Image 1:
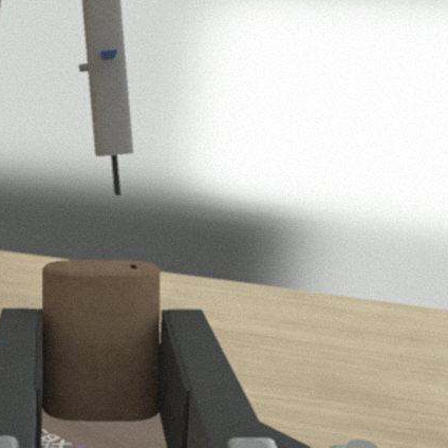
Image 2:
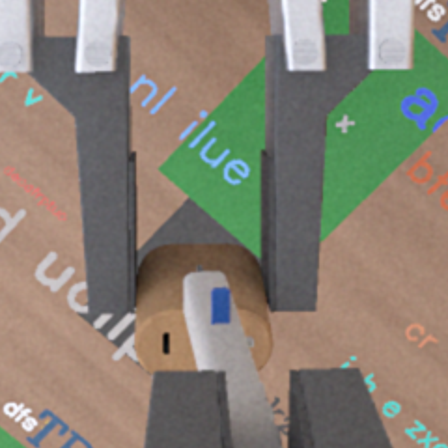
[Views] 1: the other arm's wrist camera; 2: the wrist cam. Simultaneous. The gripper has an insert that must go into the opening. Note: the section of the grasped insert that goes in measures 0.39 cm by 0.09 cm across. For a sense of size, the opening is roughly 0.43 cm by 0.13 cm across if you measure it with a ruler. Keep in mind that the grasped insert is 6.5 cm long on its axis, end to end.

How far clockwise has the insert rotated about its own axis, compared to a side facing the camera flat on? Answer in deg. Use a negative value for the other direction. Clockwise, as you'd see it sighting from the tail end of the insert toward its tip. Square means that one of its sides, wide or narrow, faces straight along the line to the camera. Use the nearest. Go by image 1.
-5

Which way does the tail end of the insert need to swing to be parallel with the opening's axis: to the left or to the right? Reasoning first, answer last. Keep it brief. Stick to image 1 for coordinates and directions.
Tip at [117, 194]
30 mm back along its center line: [102, 19]
If it were straight, that would be at [118, 18]
The difference has a component of 15.9 px to the left
At about 5.89 px/mm, that's 15.9 / 5.89 = 2.7 mm
Its tail end leans asin(2.7 / 30) = 5° that way, so its tip points to the right
Final answer: right

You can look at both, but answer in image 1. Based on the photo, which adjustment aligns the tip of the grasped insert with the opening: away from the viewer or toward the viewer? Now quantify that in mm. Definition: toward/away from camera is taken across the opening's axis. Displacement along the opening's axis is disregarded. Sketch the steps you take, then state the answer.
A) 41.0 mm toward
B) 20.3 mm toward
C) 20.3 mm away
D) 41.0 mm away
Image 1: tip at [117, 194], opening at [133, 266]
Image 2: tip at [199, 276], opening at [166, 343]
Let g be the gap along the axis, d the offset away from image 1's camera, and s the offset to the right in image 1
s ≈ -3.0 mm
In image 1 it looks 12.2 mm out along the axis: 0.98 g + 0.2 d = 12.2
In image 2 it looks -10.0 mm out along the axis: 0.46 g + 0.88 d - 0.09 s = -10.0
Solving: g = 16.6 mm, d = -20.3 mm
Final answer: C

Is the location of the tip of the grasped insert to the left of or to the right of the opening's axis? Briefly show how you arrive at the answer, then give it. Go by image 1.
Tip at [117, 194], opening at [133, 266]
Gap along the axis ≈ 16.5 mm
Pushed straight in, it lands at [116, 289]
Its miss has a component of 16.4 px to the left
Scale that way ≈ 5.41 px/mm
Offset = 16.4 / 5.41 = 3.0 mm
Final answer: left

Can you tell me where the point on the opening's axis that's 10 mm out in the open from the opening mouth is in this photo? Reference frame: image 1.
[133, 216]

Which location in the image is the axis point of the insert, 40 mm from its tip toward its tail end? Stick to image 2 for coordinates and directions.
[238, 411]

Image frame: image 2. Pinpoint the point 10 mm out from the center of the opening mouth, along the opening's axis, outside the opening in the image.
[166, 372]

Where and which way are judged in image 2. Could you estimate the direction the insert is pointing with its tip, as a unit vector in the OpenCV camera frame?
[-0.12, -0.29, 0.95]

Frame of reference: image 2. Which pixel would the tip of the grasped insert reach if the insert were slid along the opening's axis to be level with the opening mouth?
[196, 234]

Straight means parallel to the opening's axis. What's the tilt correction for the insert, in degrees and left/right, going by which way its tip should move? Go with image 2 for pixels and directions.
5° right
